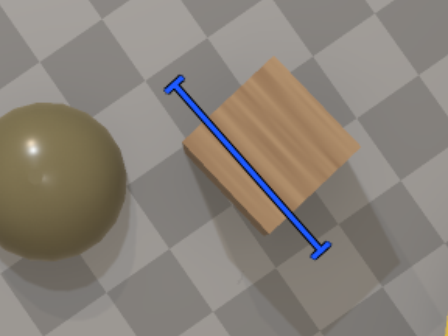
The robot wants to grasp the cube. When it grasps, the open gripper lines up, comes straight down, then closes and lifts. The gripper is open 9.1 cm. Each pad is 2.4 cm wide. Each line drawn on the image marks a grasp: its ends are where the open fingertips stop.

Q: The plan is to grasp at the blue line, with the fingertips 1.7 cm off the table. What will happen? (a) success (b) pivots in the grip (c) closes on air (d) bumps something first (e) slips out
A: a
